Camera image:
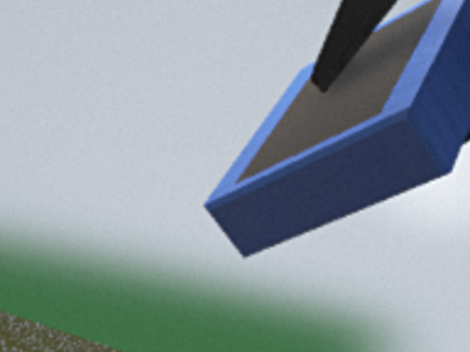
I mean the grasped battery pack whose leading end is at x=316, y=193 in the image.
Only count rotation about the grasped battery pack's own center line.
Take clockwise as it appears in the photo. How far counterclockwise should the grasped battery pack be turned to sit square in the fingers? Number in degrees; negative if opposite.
19

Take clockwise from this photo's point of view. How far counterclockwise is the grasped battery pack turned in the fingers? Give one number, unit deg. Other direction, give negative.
-19
